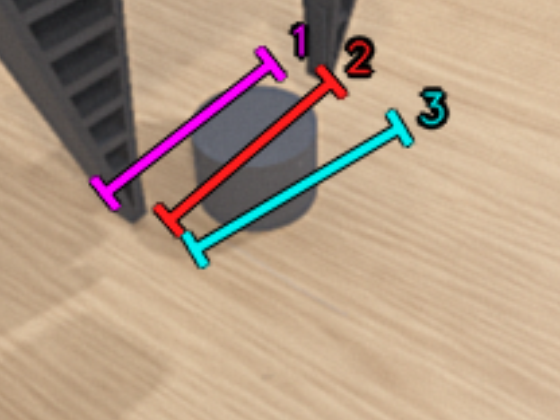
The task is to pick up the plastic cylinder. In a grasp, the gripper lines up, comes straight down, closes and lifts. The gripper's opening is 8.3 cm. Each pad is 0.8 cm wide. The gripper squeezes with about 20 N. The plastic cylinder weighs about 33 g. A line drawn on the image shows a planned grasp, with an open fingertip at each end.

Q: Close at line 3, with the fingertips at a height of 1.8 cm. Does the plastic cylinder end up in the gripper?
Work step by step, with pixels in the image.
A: Open fingertips: (194, 249) and (399, 127)
Way in: clear.
The fingers overlap it by 1.1 cm from their tips.
They meet a corner or a slope.
That's too steep for friction to hold.
Answer: No
